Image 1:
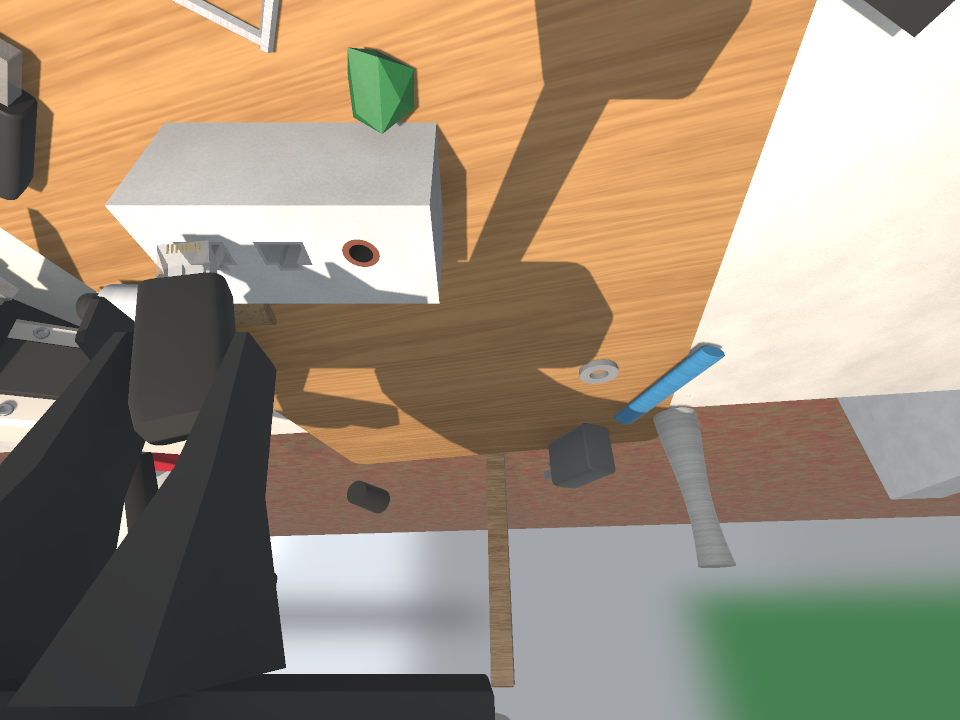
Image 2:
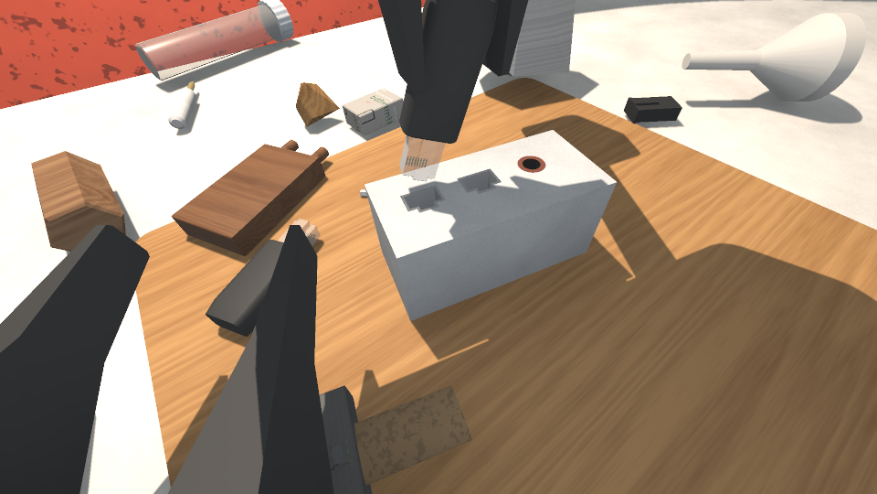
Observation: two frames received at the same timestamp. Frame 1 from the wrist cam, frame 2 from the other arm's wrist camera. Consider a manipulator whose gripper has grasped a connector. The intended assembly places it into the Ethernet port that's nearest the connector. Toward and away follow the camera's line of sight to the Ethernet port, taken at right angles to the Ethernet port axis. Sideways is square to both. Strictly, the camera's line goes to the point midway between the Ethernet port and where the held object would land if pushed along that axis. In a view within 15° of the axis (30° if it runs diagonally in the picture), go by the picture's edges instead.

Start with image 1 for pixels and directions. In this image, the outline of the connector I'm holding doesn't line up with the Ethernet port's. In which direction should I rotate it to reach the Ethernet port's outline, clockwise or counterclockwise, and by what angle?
Counterclockwise, 10°.

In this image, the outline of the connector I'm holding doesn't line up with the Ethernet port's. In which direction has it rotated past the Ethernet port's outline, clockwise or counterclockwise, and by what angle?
Clockwise, 10°.

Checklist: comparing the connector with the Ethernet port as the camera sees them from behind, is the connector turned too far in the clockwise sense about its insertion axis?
Yes

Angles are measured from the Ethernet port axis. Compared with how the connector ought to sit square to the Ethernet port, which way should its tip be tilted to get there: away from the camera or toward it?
Toward it

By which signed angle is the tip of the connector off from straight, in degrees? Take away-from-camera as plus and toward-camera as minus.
+14°

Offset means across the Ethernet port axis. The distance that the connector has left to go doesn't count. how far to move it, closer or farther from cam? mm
farther, 5 mm

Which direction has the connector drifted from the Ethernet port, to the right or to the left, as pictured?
It has drifted to the left.

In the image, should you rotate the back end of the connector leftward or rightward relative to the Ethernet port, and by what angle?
Leftward, 14°
